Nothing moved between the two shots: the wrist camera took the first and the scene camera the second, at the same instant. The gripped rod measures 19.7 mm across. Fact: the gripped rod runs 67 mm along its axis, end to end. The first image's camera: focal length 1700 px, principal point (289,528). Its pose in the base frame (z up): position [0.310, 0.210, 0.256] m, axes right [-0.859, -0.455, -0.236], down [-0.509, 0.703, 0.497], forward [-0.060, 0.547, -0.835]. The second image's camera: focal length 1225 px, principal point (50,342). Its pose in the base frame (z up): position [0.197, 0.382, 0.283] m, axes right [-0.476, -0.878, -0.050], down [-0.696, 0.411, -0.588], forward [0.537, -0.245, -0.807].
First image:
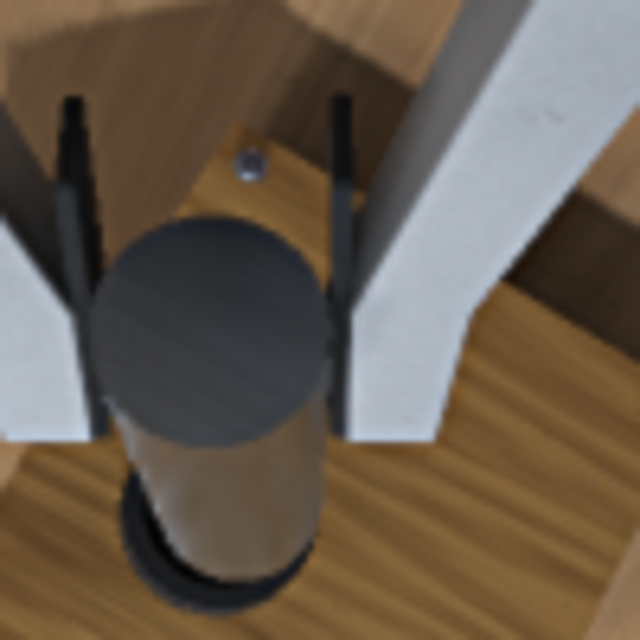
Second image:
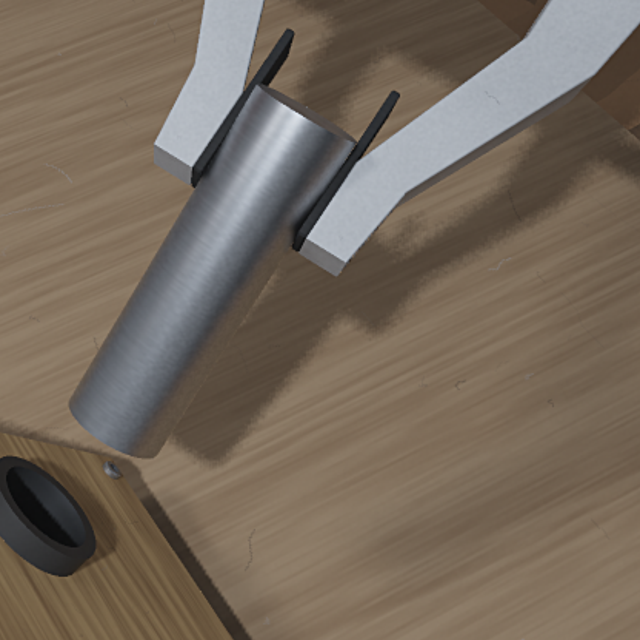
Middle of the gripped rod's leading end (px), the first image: (239,499)
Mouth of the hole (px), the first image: (221,511)
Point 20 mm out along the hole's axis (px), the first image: (248,471)
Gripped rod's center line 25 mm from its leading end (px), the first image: (231,450)
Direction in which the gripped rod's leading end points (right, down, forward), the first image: [0.01, 0.19, 0.98]
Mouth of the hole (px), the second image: (46,506)
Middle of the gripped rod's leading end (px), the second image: (113,426)
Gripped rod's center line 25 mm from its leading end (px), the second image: (181,317)
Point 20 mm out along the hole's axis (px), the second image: (113,439)
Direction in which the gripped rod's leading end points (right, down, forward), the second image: [-0.47, 0.81, 0.34]
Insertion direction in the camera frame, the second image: [-0.65, 0.69, 0.32]
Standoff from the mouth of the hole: 23.5 mm
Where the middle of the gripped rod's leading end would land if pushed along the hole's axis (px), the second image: (33,506)
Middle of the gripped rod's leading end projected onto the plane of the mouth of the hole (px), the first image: (208,543)
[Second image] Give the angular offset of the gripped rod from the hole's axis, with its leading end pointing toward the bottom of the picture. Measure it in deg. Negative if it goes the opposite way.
12
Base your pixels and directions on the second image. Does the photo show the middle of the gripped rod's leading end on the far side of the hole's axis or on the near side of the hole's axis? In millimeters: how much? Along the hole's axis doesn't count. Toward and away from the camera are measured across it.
4.5 mm to the near side
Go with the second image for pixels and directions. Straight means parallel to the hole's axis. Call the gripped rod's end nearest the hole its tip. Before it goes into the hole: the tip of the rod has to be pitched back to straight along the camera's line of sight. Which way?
Toward the lens
